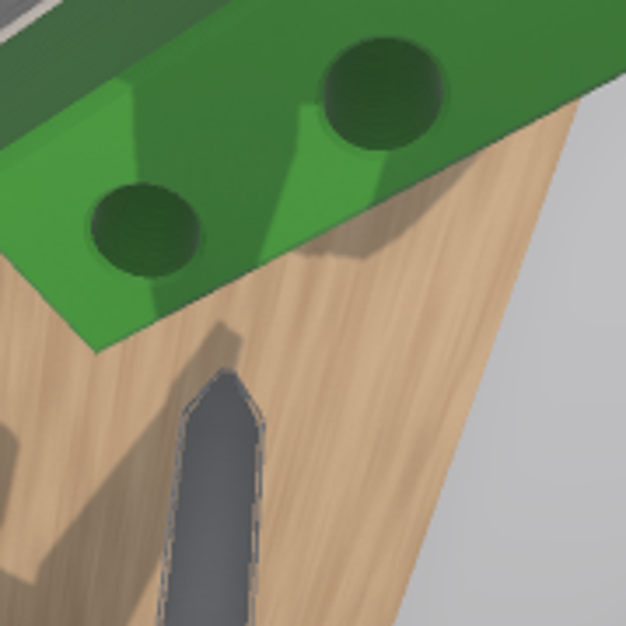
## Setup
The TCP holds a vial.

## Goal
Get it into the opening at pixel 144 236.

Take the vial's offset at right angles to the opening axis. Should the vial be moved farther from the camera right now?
No
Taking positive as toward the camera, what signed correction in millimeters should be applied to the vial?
+18 mm
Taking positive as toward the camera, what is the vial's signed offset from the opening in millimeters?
-18 mm
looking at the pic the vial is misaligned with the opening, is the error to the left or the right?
to the right
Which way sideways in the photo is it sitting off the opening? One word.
right
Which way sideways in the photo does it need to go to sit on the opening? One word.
left
